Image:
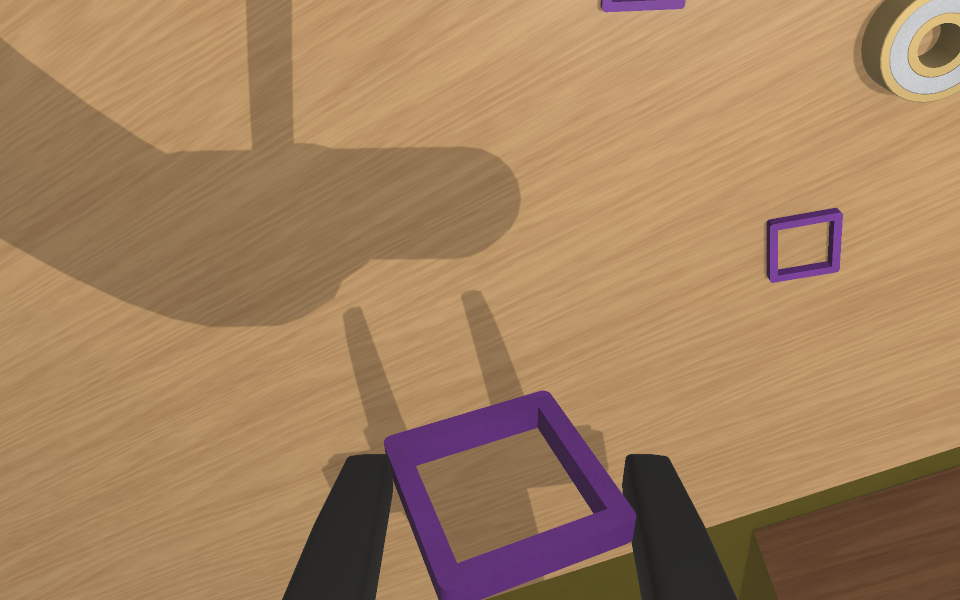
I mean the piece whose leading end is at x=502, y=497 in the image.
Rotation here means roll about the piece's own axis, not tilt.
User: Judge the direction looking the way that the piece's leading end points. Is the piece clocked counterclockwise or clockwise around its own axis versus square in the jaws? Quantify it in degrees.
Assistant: Counterclockwise, 23.1°

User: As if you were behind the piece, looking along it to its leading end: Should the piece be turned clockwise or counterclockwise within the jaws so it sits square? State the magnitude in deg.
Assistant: Clockwise, 23.1°

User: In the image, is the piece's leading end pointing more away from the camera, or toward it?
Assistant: Away
